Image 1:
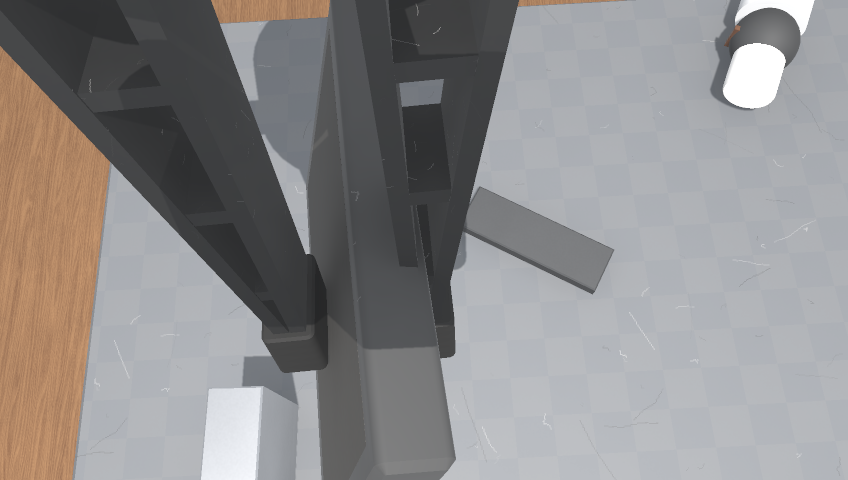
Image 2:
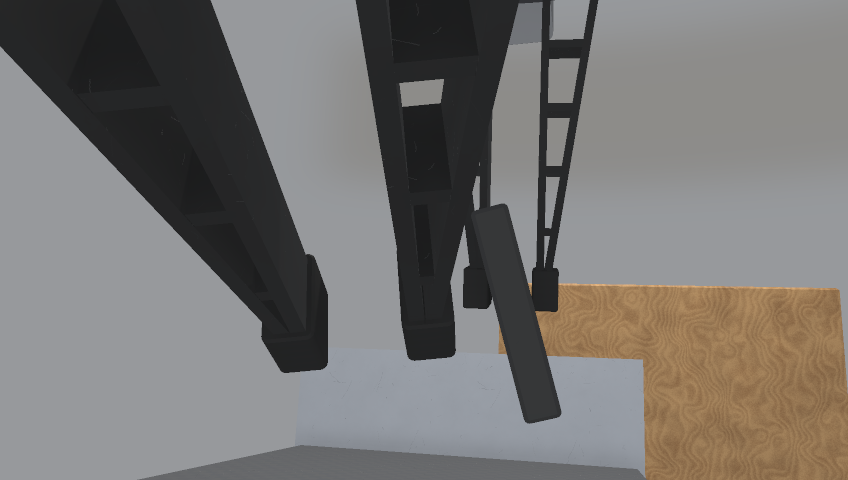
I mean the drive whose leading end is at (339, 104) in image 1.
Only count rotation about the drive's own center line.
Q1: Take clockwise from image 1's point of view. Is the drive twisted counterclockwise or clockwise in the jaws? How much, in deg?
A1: Clockwise, 16 degrees
